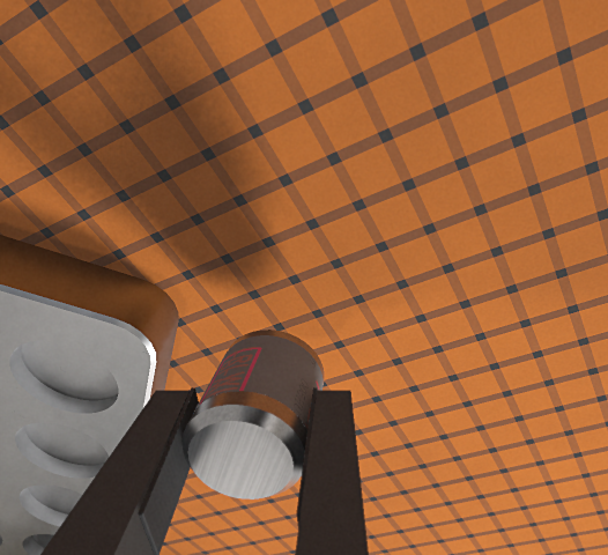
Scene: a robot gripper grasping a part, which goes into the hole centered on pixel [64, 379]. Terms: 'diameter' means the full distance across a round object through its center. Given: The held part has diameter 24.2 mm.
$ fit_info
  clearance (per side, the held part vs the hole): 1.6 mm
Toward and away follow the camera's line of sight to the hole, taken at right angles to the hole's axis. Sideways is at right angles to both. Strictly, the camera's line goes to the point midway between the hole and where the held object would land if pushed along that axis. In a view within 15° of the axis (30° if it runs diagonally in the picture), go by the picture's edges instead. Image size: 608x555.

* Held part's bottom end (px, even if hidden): [275, 367]
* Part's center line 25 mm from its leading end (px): [247, 443]
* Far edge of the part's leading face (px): [257, 395]
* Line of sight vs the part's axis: 38.8°
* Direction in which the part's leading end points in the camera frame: [0.06, -0.44, 0.89]
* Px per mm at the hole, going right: 4.2
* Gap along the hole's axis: 0.0018 m
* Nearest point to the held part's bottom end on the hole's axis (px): [61, 384]
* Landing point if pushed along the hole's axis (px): [277, 362]

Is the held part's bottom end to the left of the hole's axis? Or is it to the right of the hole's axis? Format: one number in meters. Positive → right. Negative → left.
0.0443

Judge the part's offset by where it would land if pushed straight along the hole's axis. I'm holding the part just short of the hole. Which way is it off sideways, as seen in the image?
Right.

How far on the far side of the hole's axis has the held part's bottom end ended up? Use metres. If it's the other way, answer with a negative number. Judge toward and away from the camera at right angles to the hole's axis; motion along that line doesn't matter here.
-0.0369

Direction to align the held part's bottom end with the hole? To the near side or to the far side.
Far side

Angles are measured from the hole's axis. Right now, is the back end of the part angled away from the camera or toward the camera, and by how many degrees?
Toward the camera, 8.1 degrees

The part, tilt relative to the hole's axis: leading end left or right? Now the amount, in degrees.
Right, 5.2°

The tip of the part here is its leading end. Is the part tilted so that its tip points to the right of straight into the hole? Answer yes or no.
yes
